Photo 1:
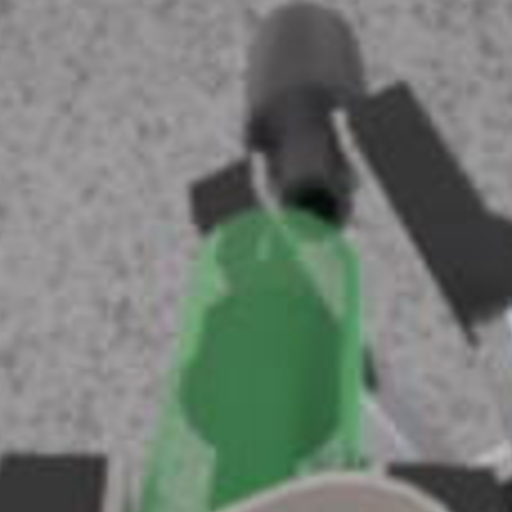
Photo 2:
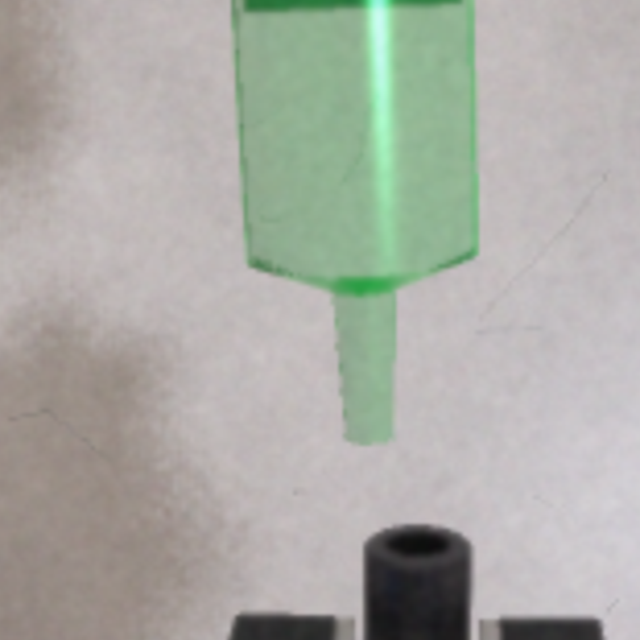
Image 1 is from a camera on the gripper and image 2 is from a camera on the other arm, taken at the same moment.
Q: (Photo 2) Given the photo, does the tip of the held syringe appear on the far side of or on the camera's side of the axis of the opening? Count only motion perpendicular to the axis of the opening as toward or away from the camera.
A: far side
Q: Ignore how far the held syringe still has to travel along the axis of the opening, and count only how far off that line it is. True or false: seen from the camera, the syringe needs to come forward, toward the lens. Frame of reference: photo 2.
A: True
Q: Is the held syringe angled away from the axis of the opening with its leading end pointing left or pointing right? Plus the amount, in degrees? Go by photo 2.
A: right, 2°
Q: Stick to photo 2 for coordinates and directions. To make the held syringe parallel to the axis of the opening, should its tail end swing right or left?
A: right
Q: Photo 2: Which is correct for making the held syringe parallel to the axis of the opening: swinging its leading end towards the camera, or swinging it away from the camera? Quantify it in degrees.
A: away, 2°
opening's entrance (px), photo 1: (316, 207)
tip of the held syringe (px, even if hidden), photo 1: (281, 236)
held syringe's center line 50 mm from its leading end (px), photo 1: (260, 424)
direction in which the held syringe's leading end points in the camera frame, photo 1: [0.07, -0.55, 0.83]
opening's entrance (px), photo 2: (418, 544)
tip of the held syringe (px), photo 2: (370, 437)
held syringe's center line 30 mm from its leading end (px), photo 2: (355, 86)
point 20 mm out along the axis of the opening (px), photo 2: (420, 321)
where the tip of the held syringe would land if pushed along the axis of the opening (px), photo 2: (370, 535)
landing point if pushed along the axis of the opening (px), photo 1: (280, 210)
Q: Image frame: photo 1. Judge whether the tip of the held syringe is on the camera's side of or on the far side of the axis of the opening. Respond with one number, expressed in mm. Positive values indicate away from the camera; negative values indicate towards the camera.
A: +0.2
